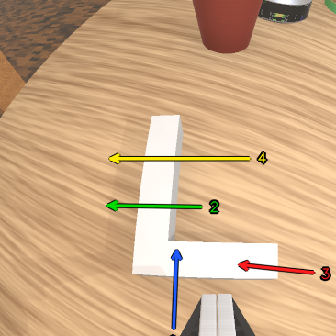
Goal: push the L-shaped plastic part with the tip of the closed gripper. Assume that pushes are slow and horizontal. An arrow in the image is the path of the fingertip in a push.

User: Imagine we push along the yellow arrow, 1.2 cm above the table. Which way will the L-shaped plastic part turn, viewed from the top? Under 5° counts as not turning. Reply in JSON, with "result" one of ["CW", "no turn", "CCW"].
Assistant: {"result": "CCW"}
